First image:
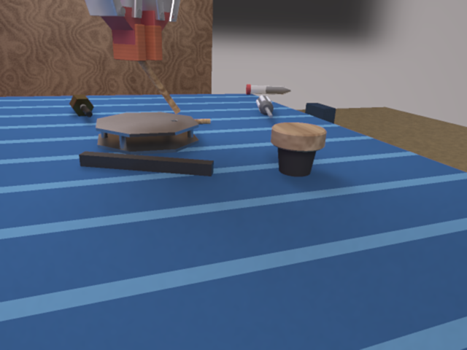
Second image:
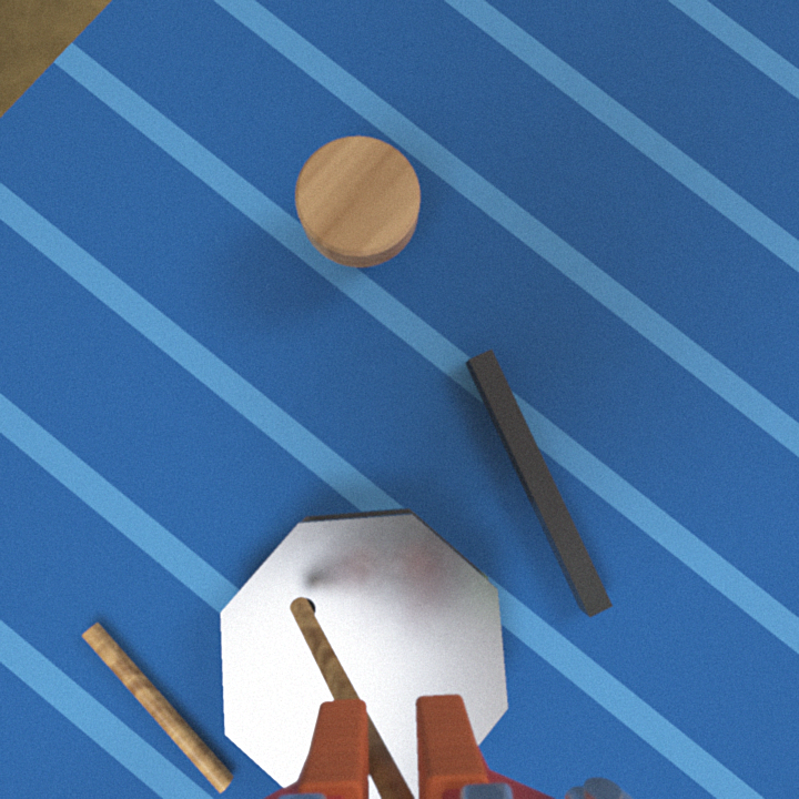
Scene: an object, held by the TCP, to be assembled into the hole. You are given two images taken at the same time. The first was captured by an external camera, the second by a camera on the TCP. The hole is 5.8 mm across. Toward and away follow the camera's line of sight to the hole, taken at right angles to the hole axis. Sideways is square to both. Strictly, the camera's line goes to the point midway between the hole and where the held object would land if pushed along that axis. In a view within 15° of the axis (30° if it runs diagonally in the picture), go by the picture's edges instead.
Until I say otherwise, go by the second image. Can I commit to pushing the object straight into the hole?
No. Tilt the object's tail end 34 deg left and 7 deg to the near side, pivoting on its tip. Shift the object 0.002 m right and 0.003 m to the far side. Then push it straight in.
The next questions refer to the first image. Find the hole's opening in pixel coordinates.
[174, 120]
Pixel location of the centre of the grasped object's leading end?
[177, 112]
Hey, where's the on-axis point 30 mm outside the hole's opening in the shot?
[173, 83]
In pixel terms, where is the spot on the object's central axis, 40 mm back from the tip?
[147, 69]
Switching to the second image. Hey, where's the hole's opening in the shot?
[304, 609]
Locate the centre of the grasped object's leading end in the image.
[298, 605]
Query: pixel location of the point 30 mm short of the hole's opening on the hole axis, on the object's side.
[283, 654]
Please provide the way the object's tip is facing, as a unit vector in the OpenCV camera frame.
[-0.48, -0.27, 0.84]
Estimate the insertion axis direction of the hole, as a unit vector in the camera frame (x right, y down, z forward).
[-0.03, 0.09, 1.00]
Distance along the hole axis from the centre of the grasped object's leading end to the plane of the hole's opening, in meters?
0.007 m
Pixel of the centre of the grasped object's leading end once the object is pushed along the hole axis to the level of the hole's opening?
[302, 596]
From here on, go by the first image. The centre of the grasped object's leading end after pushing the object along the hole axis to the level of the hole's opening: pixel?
[178, 121]
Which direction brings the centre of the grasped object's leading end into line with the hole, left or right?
Left
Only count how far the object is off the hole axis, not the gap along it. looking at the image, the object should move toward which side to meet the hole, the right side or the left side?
the left side
